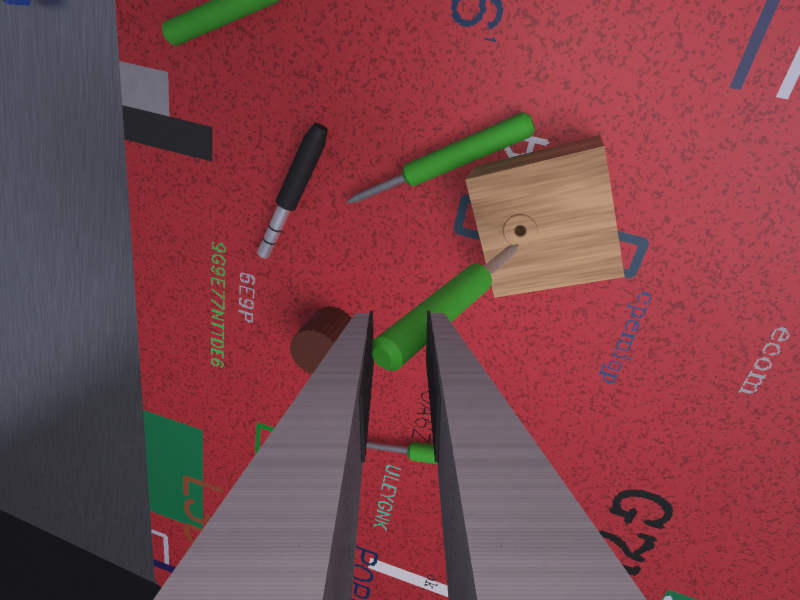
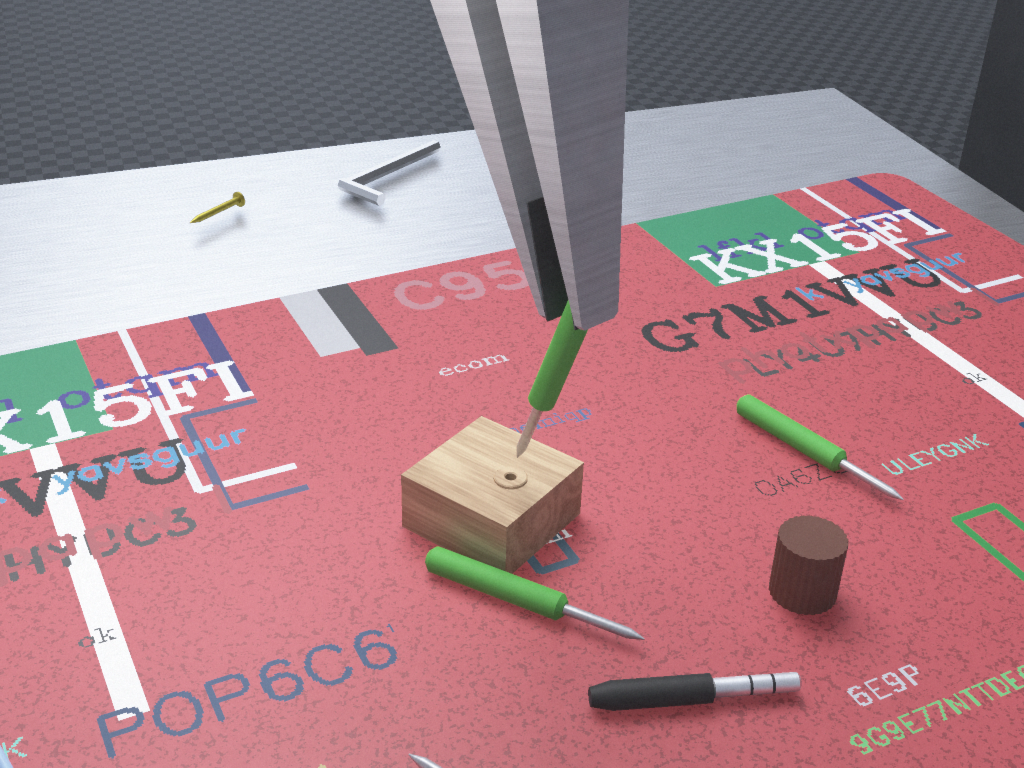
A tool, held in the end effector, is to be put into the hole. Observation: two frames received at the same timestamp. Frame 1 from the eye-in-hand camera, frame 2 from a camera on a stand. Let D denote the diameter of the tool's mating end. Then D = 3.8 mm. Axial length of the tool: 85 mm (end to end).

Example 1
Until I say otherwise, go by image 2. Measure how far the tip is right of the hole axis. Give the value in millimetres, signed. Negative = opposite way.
2.2
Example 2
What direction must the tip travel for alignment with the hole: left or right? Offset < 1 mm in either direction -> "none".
left
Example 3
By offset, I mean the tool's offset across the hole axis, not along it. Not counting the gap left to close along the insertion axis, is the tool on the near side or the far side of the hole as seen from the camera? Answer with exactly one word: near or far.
far
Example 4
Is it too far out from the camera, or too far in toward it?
Too far out from the camera, 1.7 mm.
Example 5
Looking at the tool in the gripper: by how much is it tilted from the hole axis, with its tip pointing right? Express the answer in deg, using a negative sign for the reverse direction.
-14
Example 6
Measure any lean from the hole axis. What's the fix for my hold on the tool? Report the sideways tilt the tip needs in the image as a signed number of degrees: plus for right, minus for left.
14°
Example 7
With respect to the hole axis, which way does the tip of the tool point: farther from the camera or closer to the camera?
farther
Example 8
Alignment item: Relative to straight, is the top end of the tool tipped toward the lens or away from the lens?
The top end is tipped 13° toward the lens.
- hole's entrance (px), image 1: (519, 231)
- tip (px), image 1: (517, 244)
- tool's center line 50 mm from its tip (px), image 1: (450, 301)
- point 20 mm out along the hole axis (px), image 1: (515, 249)
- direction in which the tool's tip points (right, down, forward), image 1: [0.56, -0.41, 0.72]
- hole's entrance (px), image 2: (510, 476)
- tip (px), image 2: (517, 457)
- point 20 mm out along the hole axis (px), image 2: (512, 431)
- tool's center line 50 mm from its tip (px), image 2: (556, 366)
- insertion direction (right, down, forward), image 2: [-0.03, 0.83, 0.55]
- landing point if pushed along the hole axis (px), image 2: (516, 473)
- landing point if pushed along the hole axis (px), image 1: (519, 238)
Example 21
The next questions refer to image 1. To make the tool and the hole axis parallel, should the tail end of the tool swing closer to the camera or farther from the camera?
closer
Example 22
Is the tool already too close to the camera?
No
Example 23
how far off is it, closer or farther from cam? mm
farther, 2.8 mm
